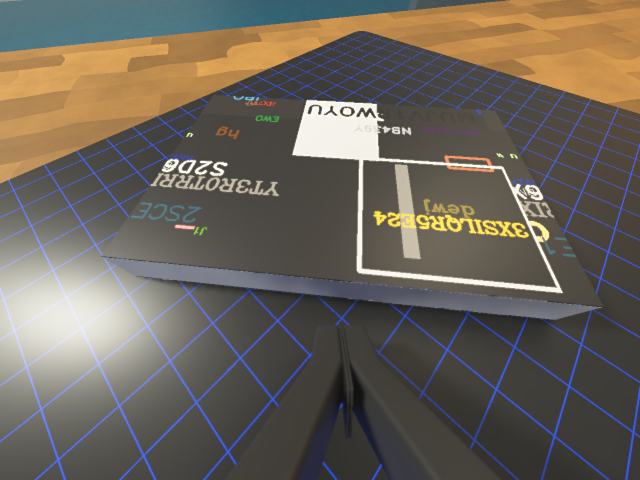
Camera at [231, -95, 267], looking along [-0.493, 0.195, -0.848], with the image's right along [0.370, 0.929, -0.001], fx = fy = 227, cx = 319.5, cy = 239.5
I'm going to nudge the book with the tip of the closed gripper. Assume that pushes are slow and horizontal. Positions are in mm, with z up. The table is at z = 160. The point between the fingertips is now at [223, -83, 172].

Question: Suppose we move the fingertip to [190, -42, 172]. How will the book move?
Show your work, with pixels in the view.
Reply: The push goes from [340, 343] to [390, 243].
In the view, it goes mostly up.
The center of mass is at [342, 180].
The push's line passes right of the center of mass.
Pushing up, right of the center of mass, turns it counterclockwise.
Answer: It slides, and turns counterclockwise by about 15° (seen from above).
